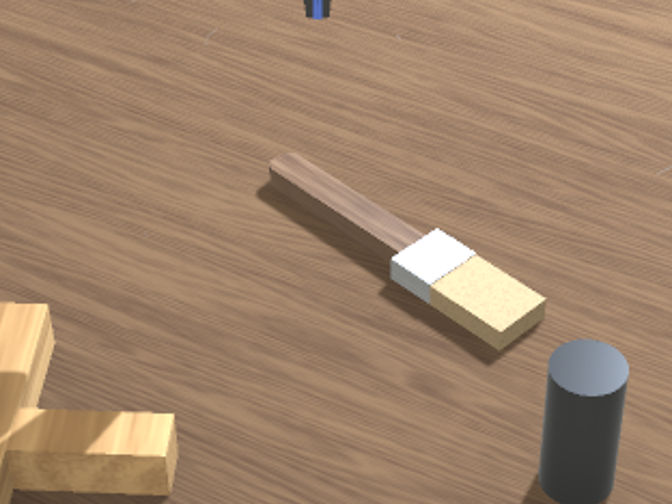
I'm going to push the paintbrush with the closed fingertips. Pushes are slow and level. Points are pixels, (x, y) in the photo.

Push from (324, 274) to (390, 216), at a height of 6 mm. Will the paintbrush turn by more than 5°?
Yes.
